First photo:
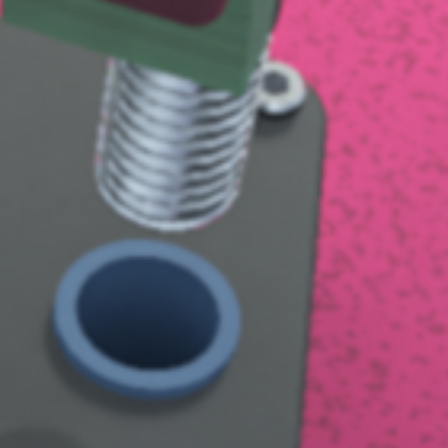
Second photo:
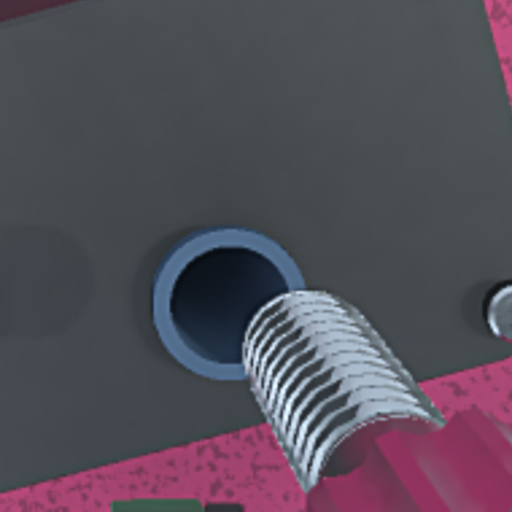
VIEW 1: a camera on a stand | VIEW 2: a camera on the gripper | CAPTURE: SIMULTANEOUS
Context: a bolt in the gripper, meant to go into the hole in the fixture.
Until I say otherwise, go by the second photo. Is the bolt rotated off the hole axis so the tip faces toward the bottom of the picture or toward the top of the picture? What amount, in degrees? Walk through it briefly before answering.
Tip at (306, 350)
20 mm back along its center line: (384, 472)
If it were straight, that would be at (392, 475)
The difference has a component of 2.5 px toward the top of the picture
At about 13.31 px/mm, that's 2.5 / 13.31 = 0.2 mm
Its tail end leans asin(0.2 / 20) = 1° that way, so its tip points toward the bottom of the picture
So: Down, 1°
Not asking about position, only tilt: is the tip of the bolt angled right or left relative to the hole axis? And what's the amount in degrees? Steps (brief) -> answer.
Tip at (306, 350)
20 mm back along its center line: (384, 472)
If it were straight, that would be at (392, 475)
The difference has a component of 7.9 px left
At about 13.71 px/mm, that's 7.9 / 13.71 = 0.6 mm
Its tail end leans asin(0.6 / 20) = 2° that way, so its tip points right
So: Right, 2°
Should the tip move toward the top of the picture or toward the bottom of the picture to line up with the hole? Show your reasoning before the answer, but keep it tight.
Tip at (306, 350), hole at (230, 305)
Gap along the axis ≈ 13.4 mm
Pushed straight in, it lands at (264, 290)
Its miss has a component of 15.0 px toward the top of the picture
Scale that way ≈ 9.67 px/mm
Offset = 15.0 / 9.67 = 1.6 mm
So: Down
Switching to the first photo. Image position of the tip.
(166, 177)
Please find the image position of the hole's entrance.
(147, 312)
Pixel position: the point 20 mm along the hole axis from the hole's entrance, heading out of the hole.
(180, 160)
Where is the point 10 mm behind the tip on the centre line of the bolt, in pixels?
(180, 97)
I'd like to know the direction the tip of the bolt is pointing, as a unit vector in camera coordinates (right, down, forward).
[0.00, 0.58, 0.82]
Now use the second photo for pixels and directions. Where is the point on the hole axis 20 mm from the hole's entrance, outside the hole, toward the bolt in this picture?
(289, 404)
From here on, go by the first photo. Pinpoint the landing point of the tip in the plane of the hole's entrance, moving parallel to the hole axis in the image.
(145, 277)
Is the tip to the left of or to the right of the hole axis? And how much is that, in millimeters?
Left, 0.8 mm
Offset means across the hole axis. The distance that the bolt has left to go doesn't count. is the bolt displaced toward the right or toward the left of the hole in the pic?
toward the left
